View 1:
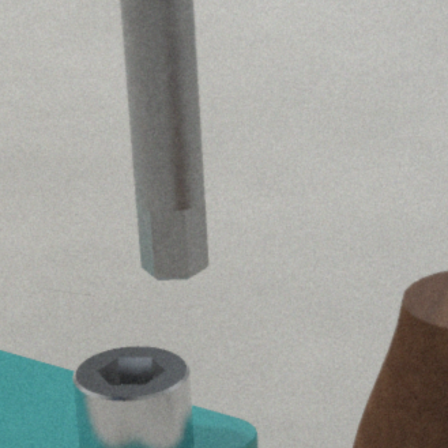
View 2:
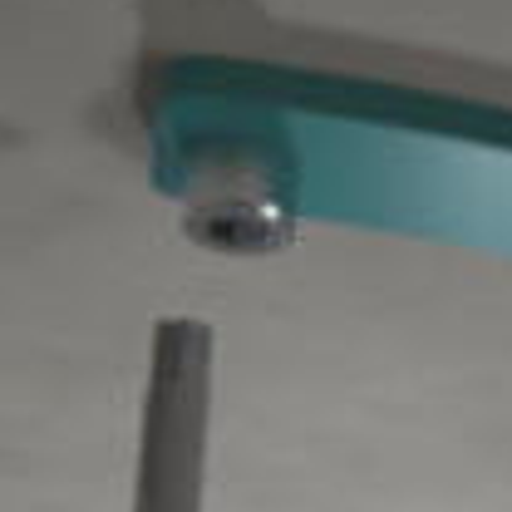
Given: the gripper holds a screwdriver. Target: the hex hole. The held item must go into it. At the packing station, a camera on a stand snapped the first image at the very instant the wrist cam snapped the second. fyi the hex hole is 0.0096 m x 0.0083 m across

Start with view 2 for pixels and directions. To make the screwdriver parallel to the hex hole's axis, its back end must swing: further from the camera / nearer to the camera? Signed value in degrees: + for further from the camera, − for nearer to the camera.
-1

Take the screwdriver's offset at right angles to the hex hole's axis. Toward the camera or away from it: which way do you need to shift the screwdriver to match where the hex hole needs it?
Toward

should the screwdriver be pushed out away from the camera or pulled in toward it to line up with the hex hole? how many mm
pulled in toward the camera, 3.5 mm

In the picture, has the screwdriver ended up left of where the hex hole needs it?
Yes

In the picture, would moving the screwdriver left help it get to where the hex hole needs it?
No

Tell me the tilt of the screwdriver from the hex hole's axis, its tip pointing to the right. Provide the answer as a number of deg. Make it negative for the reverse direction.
-1

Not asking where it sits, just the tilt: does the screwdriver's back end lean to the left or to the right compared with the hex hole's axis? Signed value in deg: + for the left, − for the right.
-1

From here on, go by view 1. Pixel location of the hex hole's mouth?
[131, 371]

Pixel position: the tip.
[175, 270]

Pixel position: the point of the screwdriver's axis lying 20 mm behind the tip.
[165, 126]

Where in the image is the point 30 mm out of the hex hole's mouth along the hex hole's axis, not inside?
[115, 166]

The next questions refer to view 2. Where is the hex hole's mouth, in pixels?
[237, 231]

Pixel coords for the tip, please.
[183, 328]

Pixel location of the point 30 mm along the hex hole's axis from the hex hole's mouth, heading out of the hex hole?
[216, 422]

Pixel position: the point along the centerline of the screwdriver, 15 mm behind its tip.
[174, 426]

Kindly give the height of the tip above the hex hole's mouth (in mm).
15.0

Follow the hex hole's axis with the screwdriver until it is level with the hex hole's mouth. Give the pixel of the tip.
[194, 238]

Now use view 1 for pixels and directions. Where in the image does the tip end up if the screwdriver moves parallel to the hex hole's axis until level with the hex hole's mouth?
[181, 369]
